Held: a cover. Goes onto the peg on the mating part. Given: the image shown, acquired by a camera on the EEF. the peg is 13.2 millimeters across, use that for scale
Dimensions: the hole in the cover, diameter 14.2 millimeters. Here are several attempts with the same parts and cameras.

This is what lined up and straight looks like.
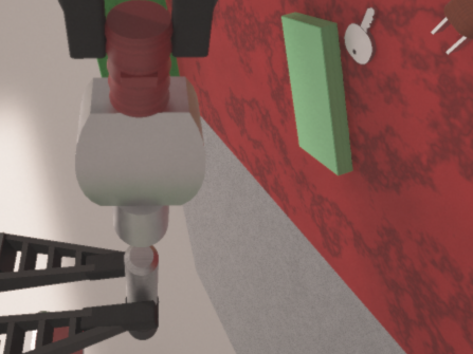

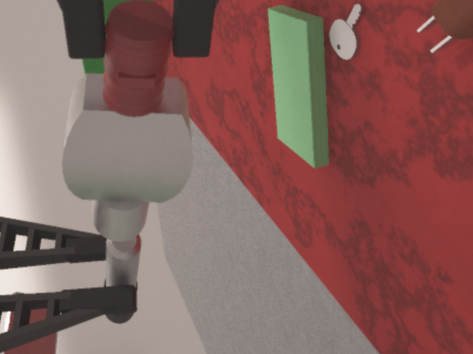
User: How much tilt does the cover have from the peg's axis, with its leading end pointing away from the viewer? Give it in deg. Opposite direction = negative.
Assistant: 0
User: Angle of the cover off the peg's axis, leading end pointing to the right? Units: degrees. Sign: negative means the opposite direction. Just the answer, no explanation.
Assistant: -2
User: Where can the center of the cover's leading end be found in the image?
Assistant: [119, 215]

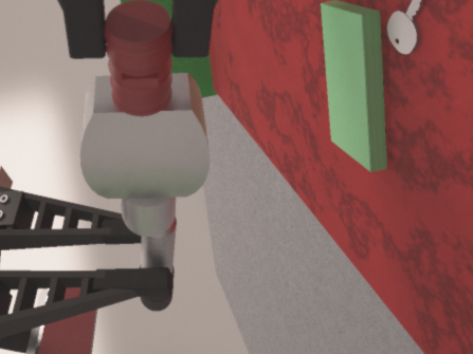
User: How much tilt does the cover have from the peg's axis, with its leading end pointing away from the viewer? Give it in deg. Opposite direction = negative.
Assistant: 3
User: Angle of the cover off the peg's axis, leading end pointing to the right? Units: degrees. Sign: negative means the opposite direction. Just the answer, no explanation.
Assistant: 2
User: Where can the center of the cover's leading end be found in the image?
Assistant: [148, 210]
